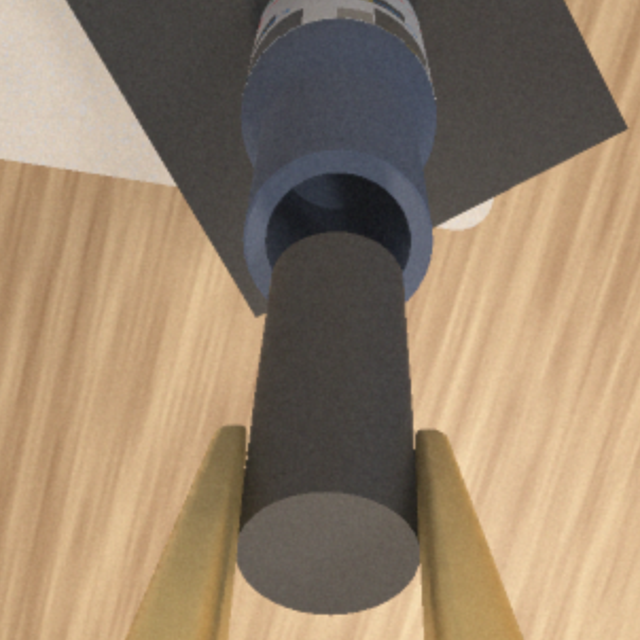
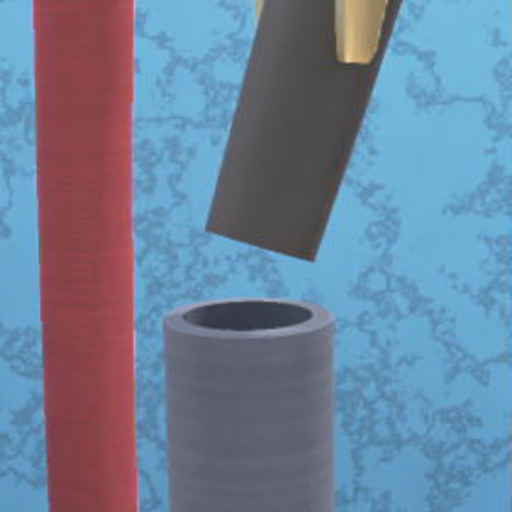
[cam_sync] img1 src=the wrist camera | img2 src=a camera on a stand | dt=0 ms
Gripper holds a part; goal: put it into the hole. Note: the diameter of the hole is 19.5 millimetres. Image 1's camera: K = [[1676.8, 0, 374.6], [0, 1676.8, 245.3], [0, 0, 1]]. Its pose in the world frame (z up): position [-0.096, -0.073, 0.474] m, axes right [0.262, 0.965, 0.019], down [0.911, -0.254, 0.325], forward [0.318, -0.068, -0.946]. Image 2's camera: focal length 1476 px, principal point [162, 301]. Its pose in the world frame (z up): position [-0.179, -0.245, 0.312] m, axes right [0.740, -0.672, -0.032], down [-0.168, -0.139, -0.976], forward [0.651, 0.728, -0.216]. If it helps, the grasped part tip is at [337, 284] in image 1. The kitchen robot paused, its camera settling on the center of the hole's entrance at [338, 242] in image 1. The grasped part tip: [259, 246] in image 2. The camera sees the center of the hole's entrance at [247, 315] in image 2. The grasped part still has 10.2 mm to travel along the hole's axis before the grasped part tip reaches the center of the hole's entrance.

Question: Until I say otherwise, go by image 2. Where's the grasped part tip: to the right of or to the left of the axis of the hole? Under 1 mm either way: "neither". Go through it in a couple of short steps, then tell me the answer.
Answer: Tip at [259, 246], hole at [247, 315]
Gap along the axis ≈ 10.2 mm
Pushed straight in, it lands at [260, 313]
Its miss has a component of 12.9 px right
Scale that way ≈ 6.69 px/mm
Offset = 12.9 / 6.69 = 1.9 mm
Final answer: Right

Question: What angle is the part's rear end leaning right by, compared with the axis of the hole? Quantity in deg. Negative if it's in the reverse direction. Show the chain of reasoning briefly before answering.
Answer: Tip at [259, 246]
30 mm back along its center line: [317, 50]
If it were straight, that would be at [255, 41]
The difference has a component of 62.8 px right
At about 6.89 px/mm, that's 62.8 / 6.89 = 9.1 mm
Its rear end leans asin(9.1 / 30) = 18° that way, so its tip points left
Final answer: 18

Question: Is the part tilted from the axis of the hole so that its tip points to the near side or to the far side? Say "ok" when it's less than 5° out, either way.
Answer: Near side

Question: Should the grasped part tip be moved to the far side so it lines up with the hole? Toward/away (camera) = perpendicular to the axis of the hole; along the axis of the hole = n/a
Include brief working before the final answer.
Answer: Image 2: tip at [259, 246], hole at [247, 315]
Image 1: tip at [337, 284], hole at [338, 242]
Let g be the gap along the axis, d the offset away from image 2's camera, and s the offset to the right in image 2
s ≈ 1.9 mm
In image 2 it looks 10.2 mm out along the axis: 0.97 g + 0.23 d = 10.2
In image 1 it looks -0.1 mm across the axis (right is positive): 0.87 d - 0.49 s = -0.1
Solving: g = 10.3 mm, d = 1.0 mm
Final answer: No
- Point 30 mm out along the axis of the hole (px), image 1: [337, 325]
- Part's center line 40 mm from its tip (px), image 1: [329, 519]
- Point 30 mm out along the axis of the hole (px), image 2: [243, 113]
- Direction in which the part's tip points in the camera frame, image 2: [-0.28, 0.96, 0.07]
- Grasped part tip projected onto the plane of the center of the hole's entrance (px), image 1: [337, 257]
